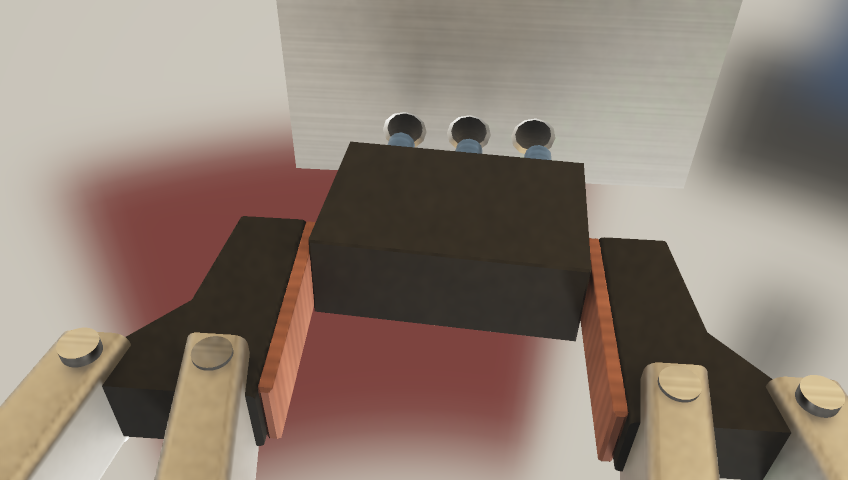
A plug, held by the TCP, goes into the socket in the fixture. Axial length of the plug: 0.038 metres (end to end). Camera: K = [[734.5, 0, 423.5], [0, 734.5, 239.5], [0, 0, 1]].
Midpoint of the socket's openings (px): [468, 134]
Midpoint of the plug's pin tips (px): [469, 150]
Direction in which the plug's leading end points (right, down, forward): [0.13, -0.60, 0.79]
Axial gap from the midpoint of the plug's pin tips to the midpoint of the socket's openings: 8.9 mm
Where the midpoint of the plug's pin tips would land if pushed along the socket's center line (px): [470, 123]
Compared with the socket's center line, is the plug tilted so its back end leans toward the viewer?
Yes
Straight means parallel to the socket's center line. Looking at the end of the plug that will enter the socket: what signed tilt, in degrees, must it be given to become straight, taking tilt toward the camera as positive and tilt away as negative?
4°
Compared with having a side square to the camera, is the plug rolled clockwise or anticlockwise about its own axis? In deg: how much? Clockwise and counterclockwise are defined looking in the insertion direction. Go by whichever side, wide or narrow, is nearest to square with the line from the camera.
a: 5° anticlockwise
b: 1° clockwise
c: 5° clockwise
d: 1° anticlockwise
a
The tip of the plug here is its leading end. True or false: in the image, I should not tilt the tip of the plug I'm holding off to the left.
False
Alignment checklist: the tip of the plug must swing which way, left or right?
left
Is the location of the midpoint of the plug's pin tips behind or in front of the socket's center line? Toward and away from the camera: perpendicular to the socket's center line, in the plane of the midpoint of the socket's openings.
In front
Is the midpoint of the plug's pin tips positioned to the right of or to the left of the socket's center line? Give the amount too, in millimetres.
Right, 0.2 mm
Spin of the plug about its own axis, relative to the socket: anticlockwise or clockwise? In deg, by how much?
0°
